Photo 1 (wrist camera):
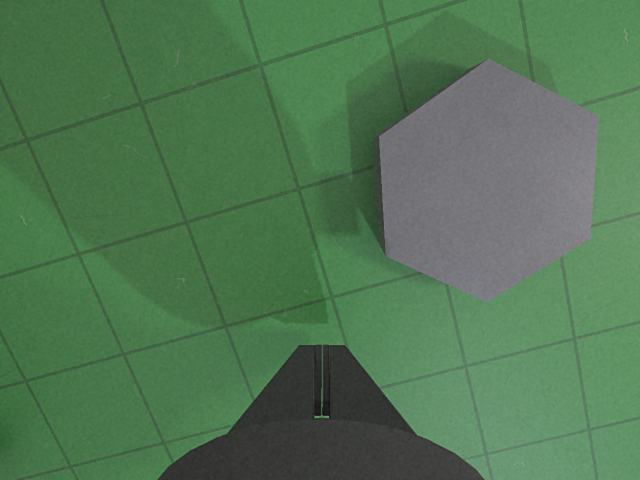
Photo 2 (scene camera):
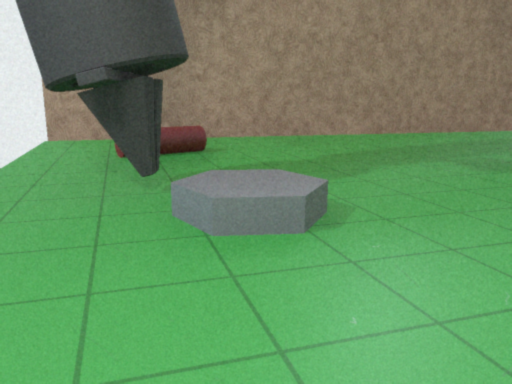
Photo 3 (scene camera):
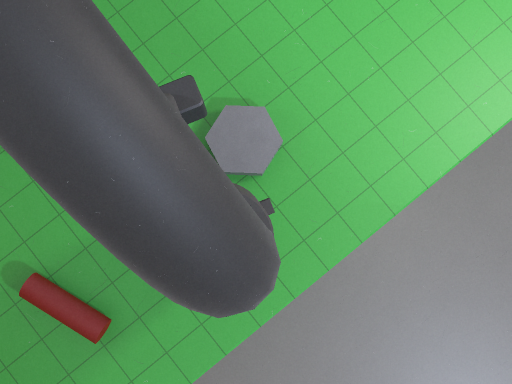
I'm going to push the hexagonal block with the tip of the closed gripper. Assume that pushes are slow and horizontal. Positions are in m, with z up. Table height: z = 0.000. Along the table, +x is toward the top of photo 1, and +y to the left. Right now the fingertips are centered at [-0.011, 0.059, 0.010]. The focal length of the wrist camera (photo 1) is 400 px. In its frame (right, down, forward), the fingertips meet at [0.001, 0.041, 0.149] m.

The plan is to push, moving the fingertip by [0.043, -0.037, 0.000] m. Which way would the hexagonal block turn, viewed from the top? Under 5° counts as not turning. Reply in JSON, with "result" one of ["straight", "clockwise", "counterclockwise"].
{"result": "straight"}
